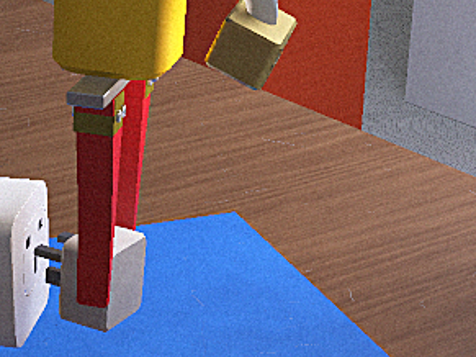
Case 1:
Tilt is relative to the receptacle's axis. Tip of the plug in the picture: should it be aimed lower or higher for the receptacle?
lower
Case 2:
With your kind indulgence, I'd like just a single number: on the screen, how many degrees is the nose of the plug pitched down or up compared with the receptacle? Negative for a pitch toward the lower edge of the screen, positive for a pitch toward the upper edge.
+10°
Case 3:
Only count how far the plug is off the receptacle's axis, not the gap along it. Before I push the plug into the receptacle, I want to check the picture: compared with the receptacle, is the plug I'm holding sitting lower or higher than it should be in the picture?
lower
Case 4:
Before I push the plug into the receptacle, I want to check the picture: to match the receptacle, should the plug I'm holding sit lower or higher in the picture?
higher
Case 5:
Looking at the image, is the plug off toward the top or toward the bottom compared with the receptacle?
It's off toward the bottom of the image.
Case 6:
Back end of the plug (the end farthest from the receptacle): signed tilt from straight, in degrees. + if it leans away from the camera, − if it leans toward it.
-15°
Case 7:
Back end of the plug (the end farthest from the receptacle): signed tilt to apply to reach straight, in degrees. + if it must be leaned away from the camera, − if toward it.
15°
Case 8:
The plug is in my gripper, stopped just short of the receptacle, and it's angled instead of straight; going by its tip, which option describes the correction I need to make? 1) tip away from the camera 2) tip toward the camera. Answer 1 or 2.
2
